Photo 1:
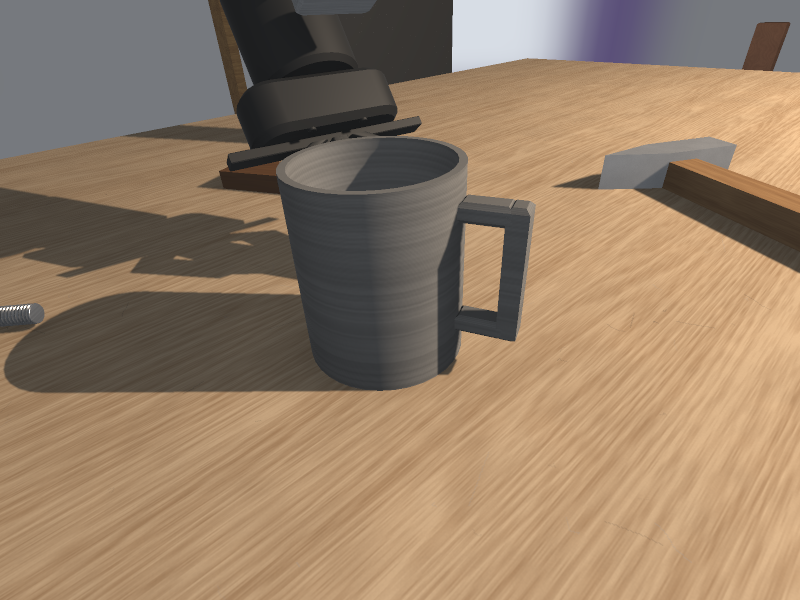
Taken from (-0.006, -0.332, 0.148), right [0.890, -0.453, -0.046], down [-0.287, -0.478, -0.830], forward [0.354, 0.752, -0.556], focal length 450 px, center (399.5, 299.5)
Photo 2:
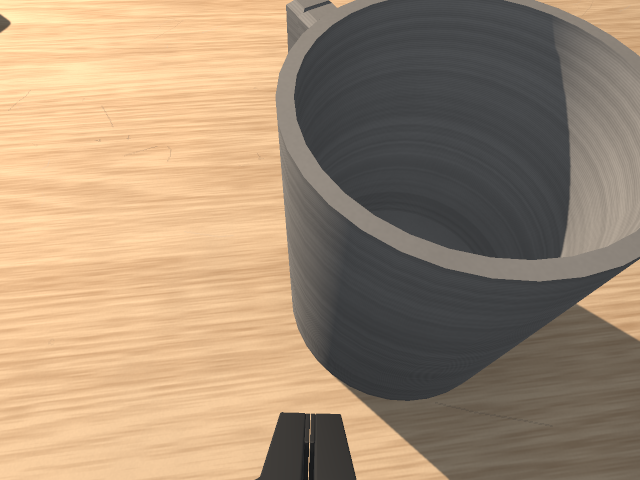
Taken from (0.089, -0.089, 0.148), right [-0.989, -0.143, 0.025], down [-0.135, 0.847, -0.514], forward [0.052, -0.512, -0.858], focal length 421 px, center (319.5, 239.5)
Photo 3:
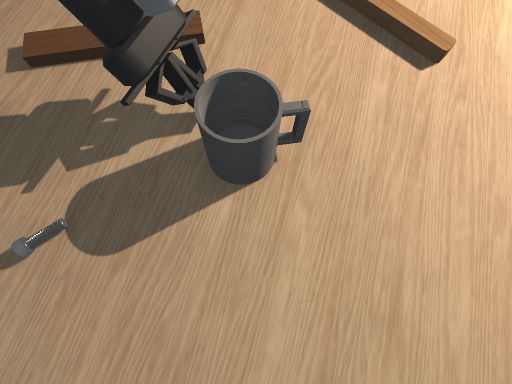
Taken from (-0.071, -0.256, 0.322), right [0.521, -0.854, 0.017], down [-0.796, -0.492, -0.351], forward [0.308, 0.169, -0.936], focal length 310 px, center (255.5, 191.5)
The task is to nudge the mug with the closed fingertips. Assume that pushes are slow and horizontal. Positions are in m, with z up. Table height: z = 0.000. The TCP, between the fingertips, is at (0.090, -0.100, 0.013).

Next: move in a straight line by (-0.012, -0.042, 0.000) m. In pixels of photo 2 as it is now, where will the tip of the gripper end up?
(365, 316)

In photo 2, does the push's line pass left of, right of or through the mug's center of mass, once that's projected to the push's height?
Through it

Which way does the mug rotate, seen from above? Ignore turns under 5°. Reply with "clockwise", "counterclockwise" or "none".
none

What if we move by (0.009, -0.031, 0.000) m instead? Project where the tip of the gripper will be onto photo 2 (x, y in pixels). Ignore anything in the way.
(296, 338)

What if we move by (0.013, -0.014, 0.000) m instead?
(275, 391)

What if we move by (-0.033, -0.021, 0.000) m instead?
(424, 390)

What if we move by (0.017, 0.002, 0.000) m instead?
(250, 444)
